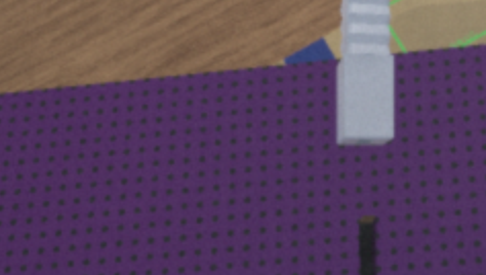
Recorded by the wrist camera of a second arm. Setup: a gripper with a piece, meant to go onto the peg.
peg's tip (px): (367, 218)
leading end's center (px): (364, 141)
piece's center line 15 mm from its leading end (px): (364, 66)
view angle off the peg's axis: 78°
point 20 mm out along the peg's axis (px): (365, 111)
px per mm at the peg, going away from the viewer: 1.2
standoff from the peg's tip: 13.2 mm
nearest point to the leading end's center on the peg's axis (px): (366, 148)
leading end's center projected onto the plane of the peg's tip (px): (365, 207)
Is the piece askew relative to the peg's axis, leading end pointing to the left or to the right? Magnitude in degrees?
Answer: 1° left
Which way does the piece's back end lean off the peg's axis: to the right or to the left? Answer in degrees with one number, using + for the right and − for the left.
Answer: 1
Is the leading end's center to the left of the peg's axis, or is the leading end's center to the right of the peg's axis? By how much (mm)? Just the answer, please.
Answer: 0.2 mm left
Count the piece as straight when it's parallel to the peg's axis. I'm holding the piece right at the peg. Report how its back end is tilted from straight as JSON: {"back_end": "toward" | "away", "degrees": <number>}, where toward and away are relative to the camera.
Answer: {"back_end": "away", "degrees": 12}
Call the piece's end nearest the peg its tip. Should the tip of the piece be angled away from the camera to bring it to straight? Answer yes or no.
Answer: yes
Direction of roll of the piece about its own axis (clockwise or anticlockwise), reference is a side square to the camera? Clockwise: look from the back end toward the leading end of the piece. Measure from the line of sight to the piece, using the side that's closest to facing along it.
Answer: anticlockwise
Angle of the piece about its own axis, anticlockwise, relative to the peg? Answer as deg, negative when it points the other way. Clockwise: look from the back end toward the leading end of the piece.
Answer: 15
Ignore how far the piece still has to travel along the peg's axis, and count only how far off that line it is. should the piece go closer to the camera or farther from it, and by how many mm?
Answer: closer to the camera, 10.7 mm
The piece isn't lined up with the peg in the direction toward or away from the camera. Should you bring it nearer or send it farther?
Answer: Nearer
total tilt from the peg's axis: 13°
